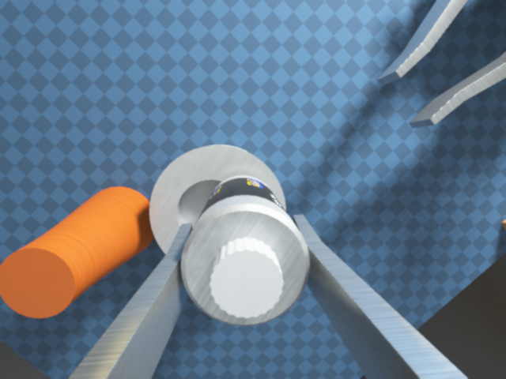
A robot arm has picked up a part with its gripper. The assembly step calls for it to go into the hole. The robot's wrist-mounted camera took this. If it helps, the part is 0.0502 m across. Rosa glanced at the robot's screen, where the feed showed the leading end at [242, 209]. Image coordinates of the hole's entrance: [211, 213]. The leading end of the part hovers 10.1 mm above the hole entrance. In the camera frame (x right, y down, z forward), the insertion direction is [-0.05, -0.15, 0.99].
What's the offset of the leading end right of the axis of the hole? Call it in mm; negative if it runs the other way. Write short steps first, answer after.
Leading end at [242, 209], hole at [211, 213]
Gap along the axis ≈ 10.1 mm
Pushed straight in, it lands at [241, 206]
Its miss has a component of 30.7 px right
Scale that way ≈ 1.31 px/mm
Offset = 30.7 / 1.31 = 23.4 mm
So: 23.4
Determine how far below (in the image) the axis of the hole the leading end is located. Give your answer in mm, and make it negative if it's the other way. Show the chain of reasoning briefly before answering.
Leading end at [242, 209], hole at [211, 213]
Gap along the axis ≈ 10.1 mm
Pushed straight in, it lands at [241, 206]
Its miss has a component of 7.2 px up in the image
Scale that way ≈ 1.27 px/mm
Offset = 7.2 / 1.27 = 5.7 mm
So: -5.7
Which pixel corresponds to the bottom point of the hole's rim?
[211, 246]
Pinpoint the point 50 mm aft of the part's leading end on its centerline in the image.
[243, 228]
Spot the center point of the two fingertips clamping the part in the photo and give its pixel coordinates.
[243, 236]
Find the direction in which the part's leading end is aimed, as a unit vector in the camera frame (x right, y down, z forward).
[-0.02, -0.15, 0.99]
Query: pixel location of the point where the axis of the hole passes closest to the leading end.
[210, 216]
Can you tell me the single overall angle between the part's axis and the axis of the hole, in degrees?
2°
